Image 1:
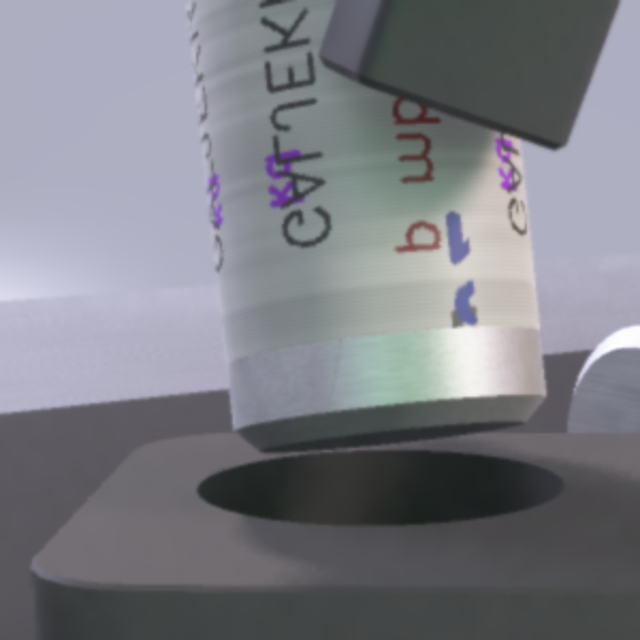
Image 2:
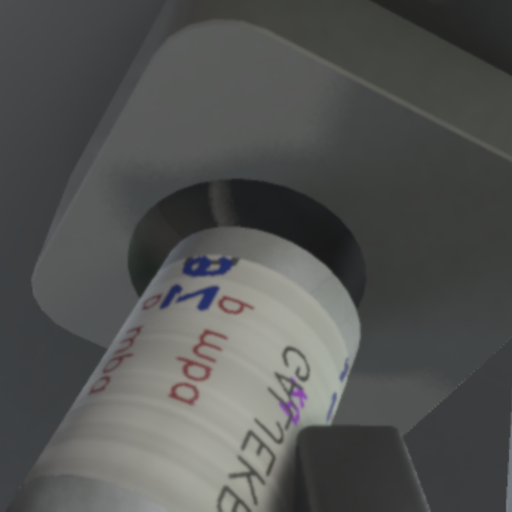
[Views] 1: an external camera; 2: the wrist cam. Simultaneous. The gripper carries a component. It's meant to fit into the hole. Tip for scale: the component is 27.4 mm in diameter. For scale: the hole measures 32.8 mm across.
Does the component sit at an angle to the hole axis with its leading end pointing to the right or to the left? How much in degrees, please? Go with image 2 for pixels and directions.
right, 15°

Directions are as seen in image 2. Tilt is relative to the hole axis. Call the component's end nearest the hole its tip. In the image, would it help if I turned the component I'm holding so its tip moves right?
No

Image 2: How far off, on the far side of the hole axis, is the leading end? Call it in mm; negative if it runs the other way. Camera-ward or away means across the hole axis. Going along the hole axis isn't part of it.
-0.2

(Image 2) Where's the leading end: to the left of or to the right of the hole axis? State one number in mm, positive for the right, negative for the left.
2.8

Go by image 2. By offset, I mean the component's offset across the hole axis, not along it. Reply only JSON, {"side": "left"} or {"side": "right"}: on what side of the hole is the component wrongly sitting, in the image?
{"side": "right"}
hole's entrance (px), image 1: (380, 484)
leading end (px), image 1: (392, 437)
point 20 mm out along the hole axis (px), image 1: (377, 258)
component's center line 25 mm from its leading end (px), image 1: (361, 151)
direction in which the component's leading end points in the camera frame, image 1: [0.11, 0.99, 0.04]
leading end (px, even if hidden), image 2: (262, 300)
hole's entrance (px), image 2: (244, 273)
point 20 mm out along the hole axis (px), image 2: (229, 388)
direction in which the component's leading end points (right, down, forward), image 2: [0.39, -0.54, 0.74]
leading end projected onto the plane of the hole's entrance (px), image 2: (265, 275)
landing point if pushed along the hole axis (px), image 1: (392, 490)
